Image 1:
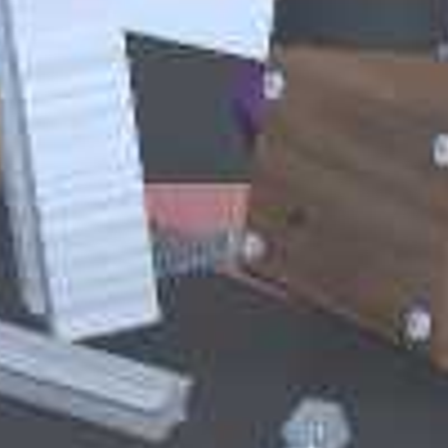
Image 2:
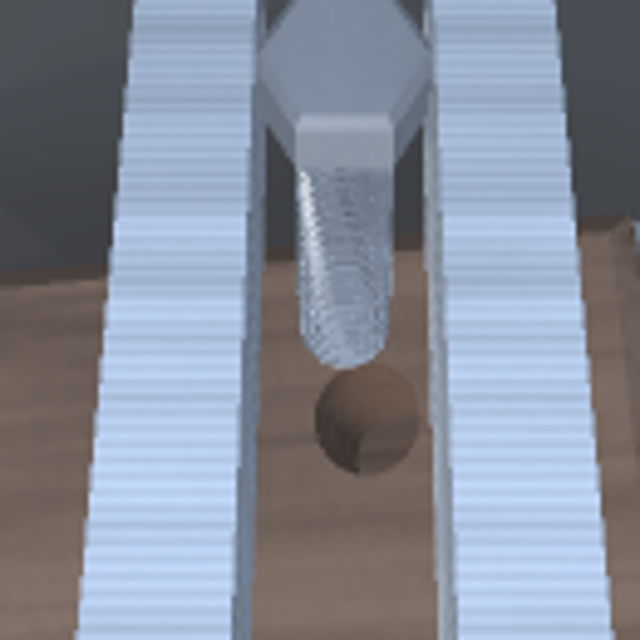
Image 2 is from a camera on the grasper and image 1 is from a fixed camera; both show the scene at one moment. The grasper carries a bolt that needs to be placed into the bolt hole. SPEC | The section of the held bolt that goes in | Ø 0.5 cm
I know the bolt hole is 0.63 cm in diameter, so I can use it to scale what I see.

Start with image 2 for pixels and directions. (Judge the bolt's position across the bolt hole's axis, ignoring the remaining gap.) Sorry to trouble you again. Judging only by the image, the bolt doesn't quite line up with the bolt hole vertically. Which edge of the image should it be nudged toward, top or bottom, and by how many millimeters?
Bottom, 2.8 mm
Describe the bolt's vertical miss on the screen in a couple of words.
Too far up
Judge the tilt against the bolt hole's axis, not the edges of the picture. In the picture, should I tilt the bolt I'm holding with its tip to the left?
No
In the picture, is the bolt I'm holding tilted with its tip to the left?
Yes
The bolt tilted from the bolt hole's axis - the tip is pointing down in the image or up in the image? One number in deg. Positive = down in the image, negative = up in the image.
16
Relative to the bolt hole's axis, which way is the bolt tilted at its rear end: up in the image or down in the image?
Up
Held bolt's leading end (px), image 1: [229, 246]
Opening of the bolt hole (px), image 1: [296, 230]
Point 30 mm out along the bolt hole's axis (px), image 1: [125, 228]
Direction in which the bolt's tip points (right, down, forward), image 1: [0.92, -0.23, 0.32]
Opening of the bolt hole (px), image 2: [367, 418]
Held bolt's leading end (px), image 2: [344, 327]
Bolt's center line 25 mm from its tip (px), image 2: [344, 64]
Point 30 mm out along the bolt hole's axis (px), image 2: [265, 303]
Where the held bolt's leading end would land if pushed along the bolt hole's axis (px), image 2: [376, 368]
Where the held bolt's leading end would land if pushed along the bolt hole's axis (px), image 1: [291, 247]
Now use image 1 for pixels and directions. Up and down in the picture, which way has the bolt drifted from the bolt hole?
Down
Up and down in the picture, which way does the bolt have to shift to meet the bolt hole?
Up
